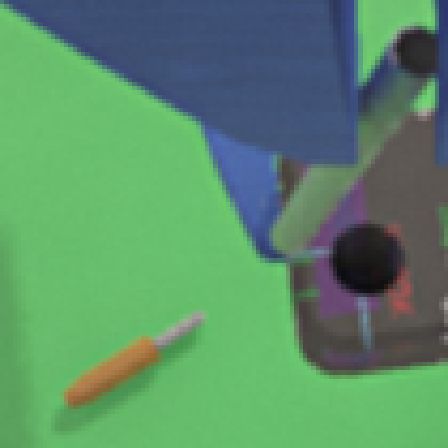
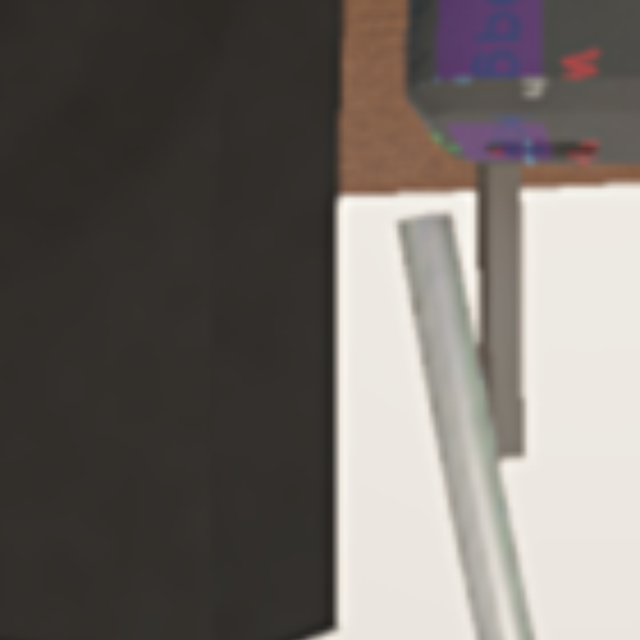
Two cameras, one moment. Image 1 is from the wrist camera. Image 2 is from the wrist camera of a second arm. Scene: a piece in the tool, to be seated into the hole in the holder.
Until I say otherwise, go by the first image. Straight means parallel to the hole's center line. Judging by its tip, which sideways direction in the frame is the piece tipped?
Left
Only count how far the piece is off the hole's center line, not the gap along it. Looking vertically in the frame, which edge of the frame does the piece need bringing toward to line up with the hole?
The bottom edge
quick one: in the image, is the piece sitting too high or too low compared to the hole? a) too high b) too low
a
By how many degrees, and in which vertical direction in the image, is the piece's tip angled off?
2° down
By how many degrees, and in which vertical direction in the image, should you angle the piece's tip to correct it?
2° up
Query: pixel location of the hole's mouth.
(367, 259)
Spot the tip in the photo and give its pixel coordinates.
(289, 236)
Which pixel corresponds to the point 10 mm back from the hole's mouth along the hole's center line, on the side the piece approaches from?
(370, 244)
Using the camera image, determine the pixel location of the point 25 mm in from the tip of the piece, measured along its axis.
(323, 187)
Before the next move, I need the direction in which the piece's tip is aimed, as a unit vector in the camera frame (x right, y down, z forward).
[-0.28, 0.28, 0.92]
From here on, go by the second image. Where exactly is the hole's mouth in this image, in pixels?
(541, 149)
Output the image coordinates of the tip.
(424, 217)
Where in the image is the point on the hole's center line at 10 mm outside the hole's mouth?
(540, 243)
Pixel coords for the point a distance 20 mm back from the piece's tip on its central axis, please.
(459, 408)
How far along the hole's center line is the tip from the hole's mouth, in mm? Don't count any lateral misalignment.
8 mm
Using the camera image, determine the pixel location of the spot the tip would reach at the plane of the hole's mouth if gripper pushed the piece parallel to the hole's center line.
(425, 144)
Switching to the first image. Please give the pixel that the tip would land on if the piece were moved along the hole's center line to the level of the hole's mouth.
(290, 248)
